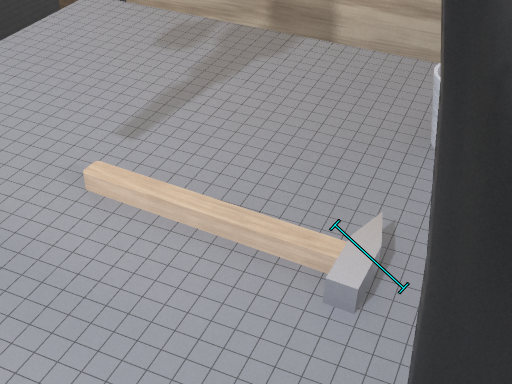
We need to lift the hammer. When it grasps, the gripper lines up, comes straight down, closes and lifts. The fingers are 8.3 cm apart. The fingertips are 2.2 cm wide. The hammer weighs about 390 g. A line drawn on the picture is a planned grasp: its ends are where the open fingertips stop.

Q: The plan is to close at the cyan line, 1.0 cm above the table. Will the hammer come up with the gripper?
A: Yes
